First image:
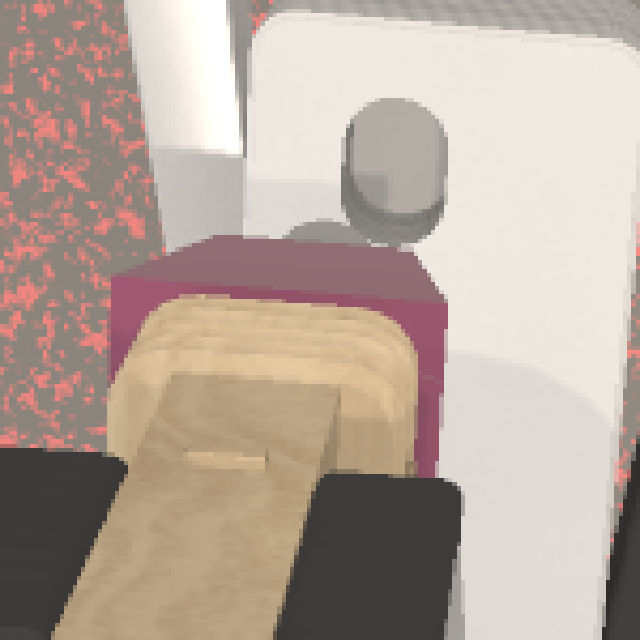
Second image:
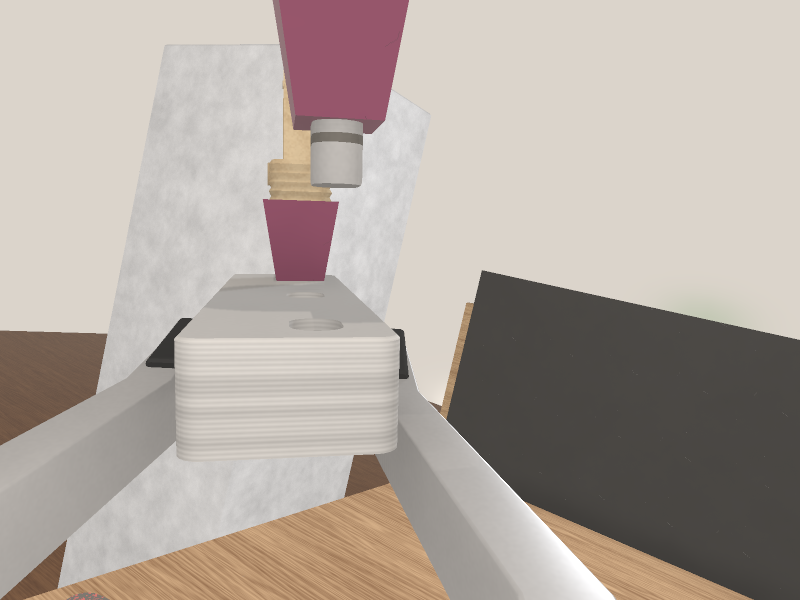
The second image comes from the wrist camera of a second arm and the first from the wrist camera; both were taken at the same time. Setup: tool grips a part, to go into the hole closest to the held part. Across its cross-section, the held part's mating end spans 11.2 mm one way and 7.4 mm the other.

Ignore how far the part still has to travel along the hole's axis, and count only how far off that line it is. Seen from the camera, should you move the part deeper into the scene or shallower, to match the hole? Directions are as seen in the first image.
Shallower
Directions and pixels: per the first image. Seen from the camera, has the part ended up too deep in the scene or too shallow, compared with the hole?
Too deep
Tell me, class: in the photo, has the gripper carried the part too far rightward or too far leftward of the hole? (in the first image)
It has carried it too far leftward.
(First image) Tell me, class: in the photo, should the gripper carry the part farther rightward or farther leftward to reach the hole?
It should carry it farther rightward.
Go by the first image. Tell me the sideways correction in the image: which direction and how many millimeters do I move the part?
Right, 2.1 mm
